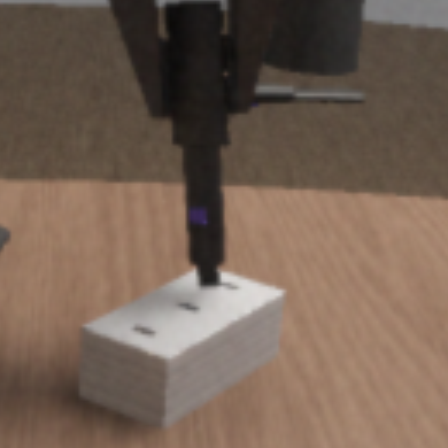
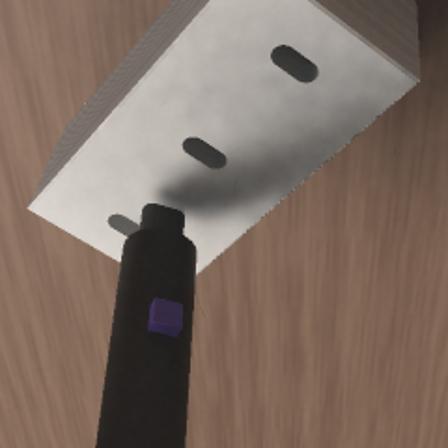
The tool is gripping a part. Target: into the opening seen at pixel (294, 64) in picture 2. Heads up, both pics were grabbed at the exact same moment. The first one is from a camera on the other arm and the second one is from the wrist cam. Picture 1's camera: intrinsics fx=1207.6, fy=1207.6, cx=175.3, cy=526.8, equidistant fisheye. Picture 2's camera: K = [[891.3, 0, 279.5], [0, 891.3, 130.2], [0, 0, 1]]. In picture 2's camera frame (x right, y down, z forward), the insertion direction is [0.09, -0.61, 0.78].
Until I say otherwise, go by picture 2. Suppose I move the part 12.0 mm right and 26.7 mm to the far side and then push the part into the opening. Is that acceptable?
Not yet. That move goes the wrong way. Swing the part's back end 7 deg left and 4 deg to the near side, pivoting on its tip. Turn it 14 deg clockwise, as seen from its back end. Shift the part 12.0 mm right and 26.7 mm to the near side. Then slide it straight in.
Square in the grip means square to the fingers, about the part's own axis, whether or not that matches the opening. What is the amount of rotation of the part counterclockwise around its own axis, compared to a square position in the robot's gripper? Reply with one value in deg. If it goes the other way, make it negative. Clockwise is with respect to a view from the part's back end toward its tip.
-24
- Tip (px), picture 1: (209, 286)
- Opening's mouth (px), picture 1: (144, 330)
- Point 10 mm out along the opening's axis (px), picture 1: (146, 292)
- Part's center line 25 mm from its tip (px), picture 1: (203, 190)
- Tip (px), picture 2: (163, 212)
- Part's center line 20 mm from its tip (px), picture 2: (151, 340)
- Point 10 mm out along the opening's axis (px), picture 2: (287, 114)
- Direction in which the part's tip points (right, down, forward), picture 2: [-0.02, -0.69, 0.72]
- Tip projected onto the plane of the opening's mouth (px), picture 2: (166, 202)
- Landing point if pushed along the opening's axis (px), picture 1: (208, 293)
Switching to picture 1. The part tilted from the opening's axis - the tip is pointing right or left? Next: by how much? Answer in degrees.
7 deg right
